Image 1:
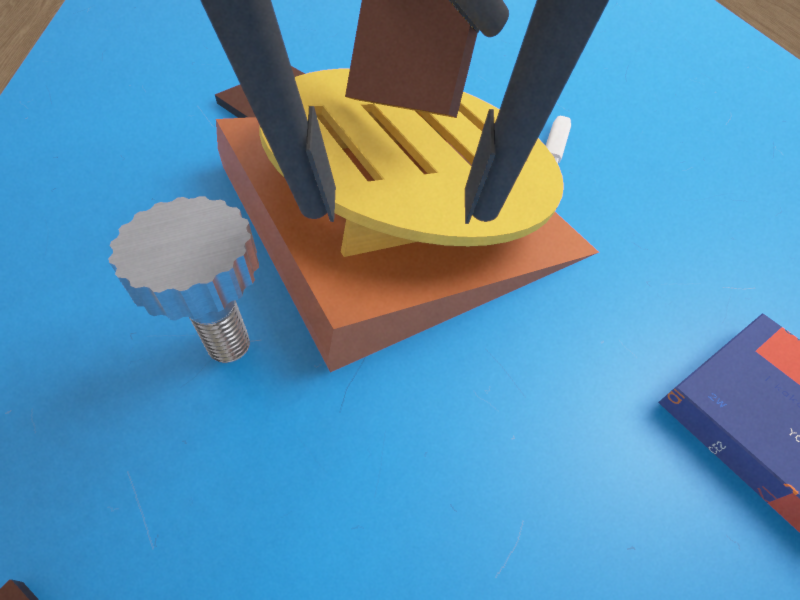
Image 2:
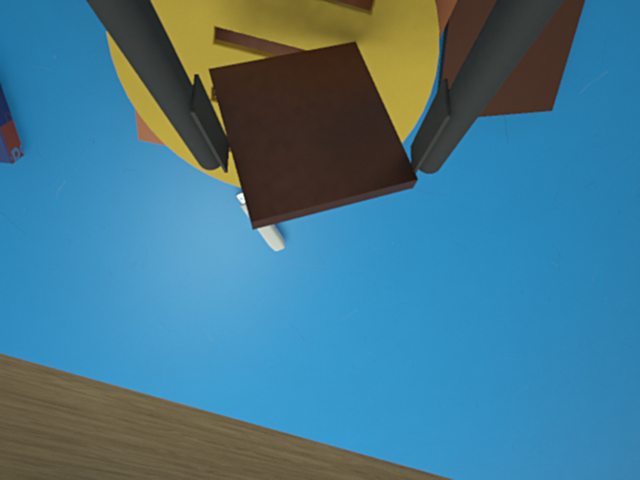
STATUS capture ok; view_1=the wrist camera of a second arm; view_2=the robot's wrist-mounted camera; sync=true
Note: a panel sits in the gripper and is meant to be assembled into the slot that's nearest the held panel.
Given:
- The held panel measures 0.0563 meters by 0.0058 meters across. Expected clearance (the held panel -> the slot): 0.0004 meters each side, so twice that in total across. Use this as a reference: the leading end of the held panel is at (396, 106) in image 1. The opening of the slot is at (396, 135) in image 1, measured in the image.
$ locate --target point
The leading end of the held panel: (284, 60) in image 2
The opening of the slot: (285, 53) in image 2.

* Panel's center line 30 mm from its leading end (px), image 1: (413, 25)
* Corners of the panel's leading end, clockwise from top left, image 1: (344, 96), (448, 115), (456, 118), (354, 99)
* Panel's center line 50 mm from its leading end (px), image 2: (324, 171)
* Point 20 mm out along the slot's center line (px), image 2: (281, 77)
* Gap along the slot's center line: 13.0 mm
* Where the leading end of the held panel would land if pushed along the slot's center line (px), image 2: (286, 45)
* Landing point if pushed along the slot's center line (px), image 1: (390, 136)
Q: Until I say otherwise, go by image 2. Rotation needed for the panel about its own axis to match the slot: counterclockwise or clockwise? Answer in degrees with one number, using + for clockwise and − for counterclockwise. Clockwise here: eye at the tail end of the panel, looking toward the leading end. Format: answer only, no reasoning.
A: 13
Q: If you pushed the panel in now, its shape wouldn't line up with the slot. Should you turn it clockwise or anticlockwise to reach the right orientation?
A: Turn it clockwise.
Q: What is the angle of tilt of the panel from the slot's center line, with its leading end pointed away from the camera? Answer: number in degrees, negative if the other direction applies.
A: -17
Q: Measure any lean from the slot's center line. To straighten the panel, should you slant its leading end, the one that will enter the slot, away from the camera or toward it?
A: away
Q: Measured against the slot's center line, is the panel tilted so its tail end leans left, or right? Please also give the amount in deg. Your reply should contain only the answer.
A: Right, 22°
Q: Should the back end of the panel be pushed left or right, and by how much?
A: Left, 22°
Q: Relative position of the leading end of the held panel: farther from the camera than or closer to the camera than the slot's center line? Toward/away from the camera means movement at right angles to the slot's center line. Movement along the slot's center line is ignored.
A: Closer
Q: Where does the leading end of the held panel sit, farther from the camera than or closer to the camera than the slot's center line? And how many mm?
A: Closer, 3.3 mm
